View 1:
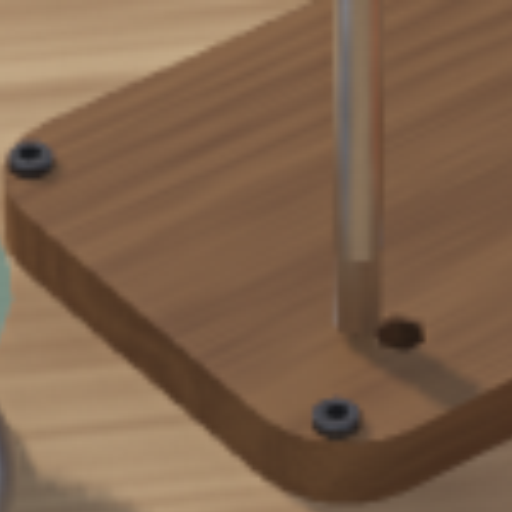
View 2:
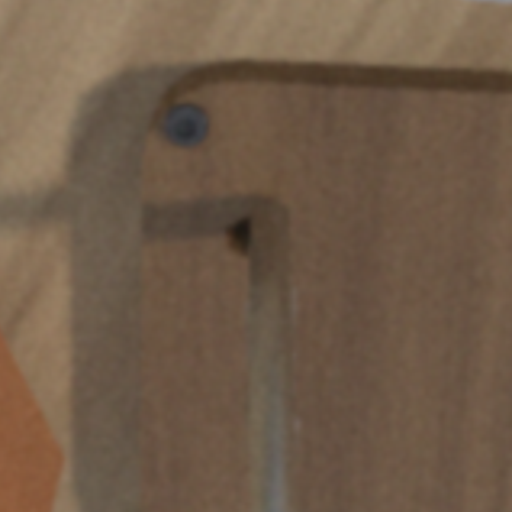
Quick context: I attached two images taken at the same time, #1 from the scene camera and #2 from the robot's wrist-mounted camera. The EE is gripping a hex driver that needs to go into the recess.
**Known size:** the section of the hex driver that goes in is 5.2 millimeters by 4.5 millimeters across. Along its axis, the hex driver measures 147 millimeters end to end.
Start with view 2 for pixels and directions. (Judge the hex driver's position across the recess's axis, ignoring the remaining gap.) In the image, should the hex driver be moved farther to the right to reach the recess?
No
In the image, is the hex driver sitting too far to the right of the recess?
Yes
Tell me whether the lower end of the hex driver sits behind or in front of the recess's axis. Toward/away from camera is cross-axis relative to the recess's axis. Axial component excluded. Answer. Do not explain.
In front
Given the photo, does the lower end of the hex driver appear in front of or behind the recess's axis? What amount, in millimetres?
In front, 3.9 mm
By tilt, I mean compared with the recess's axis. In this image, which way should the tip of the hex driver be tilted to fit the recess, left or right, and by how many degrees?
Right, 2 degrees
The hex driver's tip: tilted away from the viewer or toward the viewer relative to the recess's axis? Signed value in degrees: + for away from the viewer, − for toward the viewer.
0
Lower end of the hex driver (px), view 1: [357, 324]
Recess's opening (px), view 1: [400, 332]
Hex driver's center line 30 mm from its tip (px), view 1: [358, 82]
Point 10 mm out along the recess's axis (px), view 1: [404, 256]
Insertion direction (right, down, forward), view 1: [0.03, 0.63, 0.77]
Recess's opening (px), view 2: [248, 238]
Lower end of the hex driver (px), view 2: [270, 215]
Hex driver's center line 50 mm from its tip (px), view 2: [270, 414]
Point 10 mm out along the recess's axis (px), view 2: [244, 273]
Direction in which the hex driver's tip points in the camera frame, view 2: [0.00, -0.46, 0.89]
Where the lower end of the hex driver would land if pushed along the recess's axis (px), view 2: [271, 211]
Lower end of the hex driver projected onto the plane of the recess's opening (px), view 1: [357, 333]
